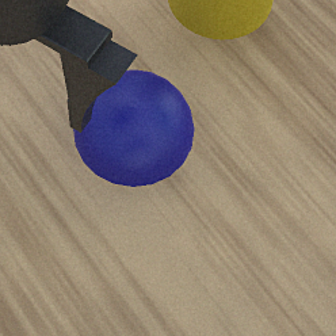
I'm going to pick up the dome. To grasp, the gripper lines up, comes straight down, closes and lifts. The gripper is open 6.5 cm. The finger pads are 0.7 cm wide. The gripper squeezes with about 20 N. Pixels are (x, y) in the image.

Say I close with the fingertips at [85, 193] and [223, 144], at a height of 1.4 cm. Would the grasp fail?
Yes
